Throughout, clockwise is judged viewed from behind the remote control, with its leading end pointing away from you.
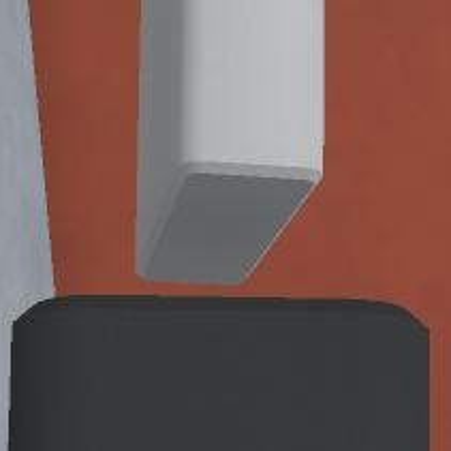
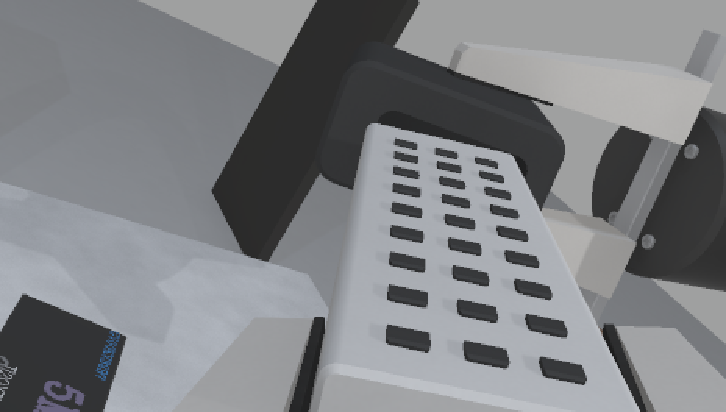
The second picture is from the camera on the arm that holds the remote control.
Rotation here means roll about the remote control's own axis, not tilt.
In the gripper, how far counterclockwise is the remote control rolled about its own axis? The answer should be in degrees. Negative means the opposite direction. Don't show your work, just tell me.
-12
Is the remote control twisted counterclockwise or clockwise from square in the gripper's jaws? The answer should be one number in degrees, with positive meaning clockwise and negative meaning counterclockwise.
12
